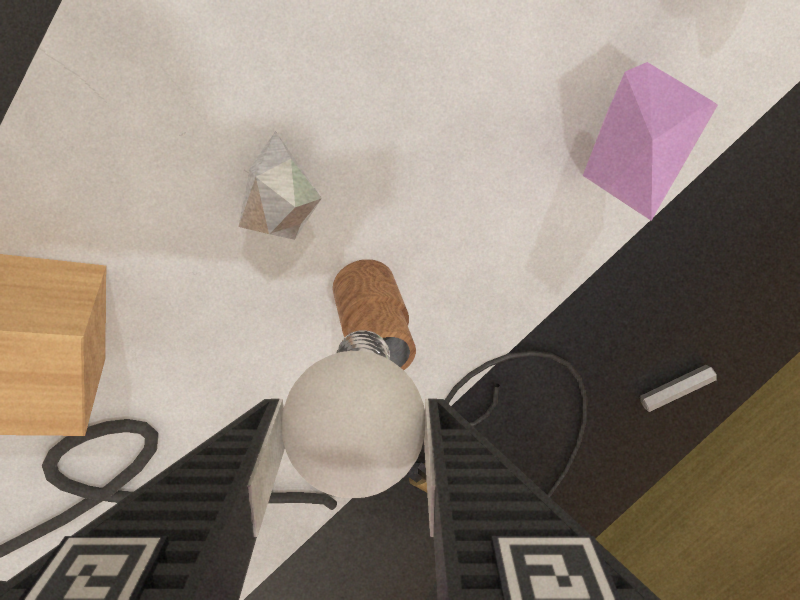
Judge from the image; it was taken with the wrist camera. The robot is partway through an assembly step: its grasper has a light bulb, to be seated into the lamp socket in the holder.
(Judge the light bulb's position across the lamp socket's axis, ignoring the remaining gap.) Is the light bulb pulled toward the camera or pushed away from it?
pulled
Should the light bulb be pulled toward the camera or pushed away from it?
pushed
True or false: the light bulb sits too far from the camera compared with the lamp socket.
False
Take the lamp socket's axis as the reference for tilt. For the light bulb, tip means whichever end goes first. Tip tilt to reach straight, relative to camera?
18° toward the camera.
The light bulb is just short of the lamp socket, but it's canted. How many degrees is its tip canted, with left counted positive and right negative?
-10°
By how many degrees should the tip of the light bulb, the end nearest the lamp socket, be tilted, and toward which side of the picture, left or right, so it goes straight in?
10° to the left
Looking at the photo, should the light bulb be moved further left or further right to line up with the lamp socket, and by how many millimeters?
Further right, 7.0 mm
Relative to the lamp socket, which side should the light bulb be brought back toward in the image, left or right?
Right
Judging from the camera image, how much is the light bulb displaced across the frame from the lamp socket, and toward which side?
7.0 mm toward the left
